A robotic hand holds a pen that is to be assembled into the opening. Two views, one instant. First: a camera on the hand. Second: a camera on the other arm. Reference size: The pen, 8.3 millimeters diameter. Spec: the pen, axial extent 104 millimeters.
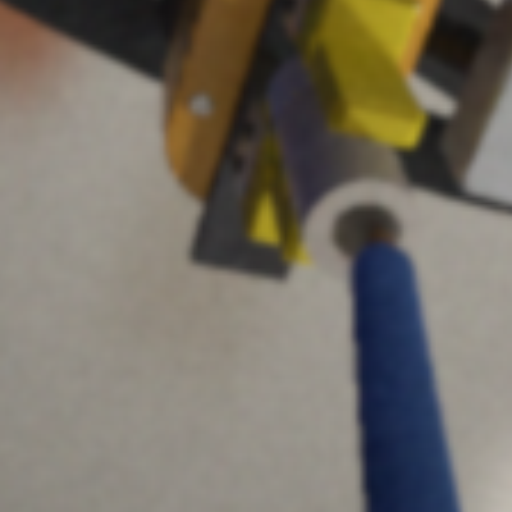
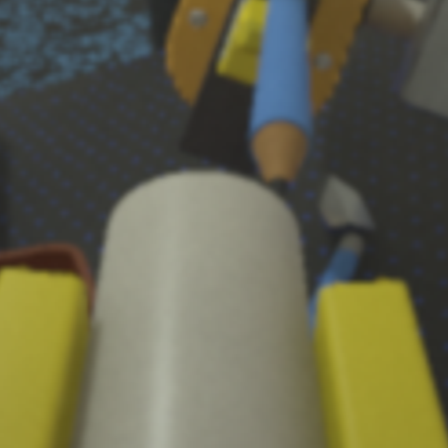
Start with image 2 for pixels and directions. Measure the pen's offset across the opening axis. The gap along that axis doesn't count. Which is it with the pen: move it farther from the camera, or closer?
Move it closer to the camera, 4 mm.
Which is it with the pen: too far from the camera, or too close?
Too far from the camera, 4 mm.
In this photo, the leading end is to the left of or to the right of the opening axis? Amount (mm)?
8 mm right
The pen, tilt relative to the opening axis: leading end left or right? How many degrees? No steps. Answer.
5° left
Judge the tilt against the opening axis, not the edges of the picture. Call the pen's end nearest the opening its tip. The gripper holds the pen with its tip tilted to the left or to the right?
The tip is tilted to the left.
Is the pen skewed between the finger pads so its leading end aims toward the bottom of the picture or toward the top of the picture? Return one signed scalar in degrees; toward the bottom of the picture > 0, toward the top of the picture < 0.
8
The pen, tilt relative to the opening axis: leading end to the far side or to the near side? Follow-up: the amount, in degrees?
12° to the near side
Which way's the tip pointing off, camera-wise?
Toward the camera.
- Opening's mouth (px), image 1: [364, 233]
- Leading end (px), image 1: [377, 223]
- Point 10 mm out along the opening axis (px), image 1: [377, 269]
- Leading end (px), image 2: [277, 199]
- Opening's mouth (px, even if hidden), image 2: [203, 242]
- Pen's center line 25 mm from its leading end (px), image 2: [281, 120]
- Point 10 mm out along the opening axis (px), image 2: [204, 184]
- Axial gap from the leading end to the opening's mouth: 11 mm
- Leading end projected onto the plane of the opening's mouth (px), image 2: [284, 264]
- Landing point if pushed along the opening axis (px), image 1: [362, 185]
